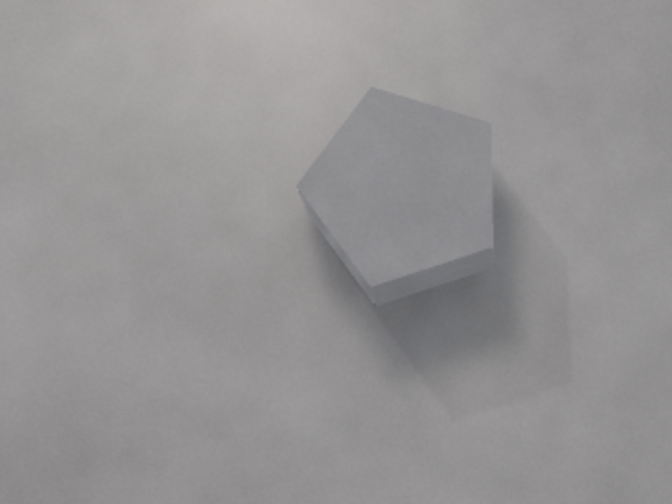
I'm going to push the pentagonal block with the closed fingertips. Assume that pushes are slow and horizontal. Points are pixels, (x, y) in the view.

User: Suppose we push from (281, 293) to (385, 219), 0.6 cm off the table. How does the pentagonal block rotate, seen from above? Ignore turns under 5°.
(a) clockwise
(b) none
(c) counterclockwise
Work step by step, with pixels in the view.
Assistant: In the view, it goes mostly right.
The center of mass is at (405, 199). Projected to the push's height, it's at (405, 208).
The push's line passes through the center of mass.
Pushing right, through the center of mass, slides it with almost no turn.
Answer: b
